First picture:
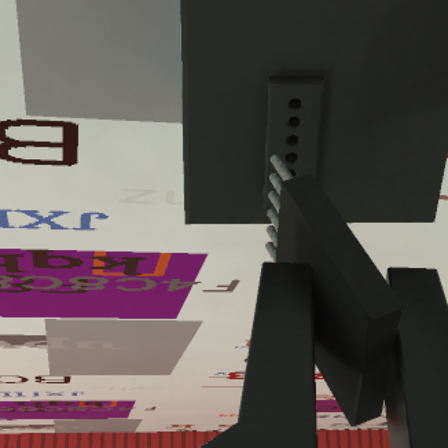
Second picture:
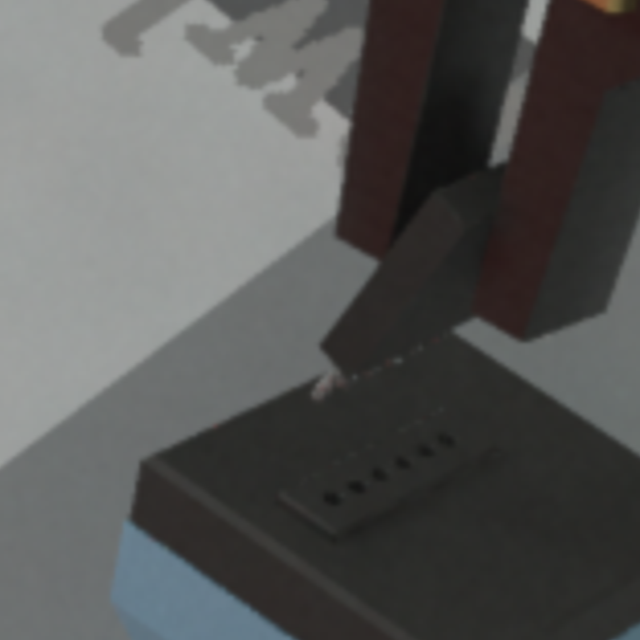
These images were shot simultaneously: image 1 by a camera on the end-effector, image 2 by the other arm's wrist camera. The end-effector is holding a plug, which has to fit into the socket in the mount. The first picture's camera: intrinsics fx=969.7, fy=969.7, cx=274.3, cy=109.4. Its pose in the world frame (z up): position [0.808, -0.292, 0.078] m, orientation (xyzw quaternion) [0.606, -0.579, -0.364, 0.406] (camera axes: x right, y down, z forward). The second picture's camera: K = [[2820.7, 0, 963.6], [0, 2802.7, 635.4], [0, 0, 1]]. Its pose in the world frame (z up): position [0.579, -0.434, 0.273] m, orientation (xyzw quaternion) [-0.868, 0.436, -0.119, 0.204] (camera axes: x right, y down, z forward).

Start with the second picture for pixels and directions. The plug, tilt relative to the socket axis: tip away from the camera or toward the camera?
Away
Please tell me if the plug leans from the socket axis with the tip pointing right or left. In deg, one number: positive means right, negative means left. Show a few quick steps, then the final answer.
Tip at (378, 365)
20 mm back along its center line: (469, 249)
If it were straight, that would be at (419, 198)
The difference has a component of 60.9 px right
At about 10.69 px/mm, that's 60.9 / 10.69 = 5.7 mm
Its back end leans asin(5.7 / 20) = 17° that way, so its tip points left
Answer: -17
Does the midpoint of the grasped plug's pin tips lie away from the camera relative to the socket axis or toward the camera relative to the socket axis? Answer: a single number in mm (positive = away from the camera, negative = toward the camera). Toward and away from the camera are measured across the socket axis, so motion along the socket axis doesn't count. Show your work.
The second picture: tip at (378, 365), socket at (392, 467)
The first picture: tip at (271, 203), socket at (292, 149)
Let g be the gap along the axis, d the offset away from the second picture's camera, and s the offset to the right in the second picture
s ≈ -3.7 mm
In the second picture it looks 9.7 mm out along the axis: 0.81 g + 0.59 d = 9.7
In the first picture it looks 7.5 mm out along the axis: 0.64 g - 0.7 d - 0.33 s = 7.5
Solving: g = 11.1 mm, d = 1.2 mm
Answer: 1.2
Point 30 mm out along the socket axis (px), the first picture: (308, 294)
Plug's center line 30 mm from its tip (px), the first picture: (369, 358)
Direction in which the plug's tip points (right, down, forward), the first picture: [-0.41, -0.58, 0.70]
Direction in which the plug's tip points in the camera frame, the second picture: [-0.57, 0.49, 0.66]
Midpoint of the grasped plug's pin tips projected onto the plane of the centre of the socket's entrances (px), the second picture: (357, 452)
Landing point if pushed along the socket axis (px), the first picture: (267, 154)
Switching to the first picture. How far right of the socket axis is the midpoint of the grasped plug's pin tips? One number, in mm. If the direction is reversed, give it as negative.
-3.9
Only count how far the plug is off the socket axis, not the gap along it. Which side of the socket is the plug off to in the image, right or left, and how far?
Left, 3.9 mm
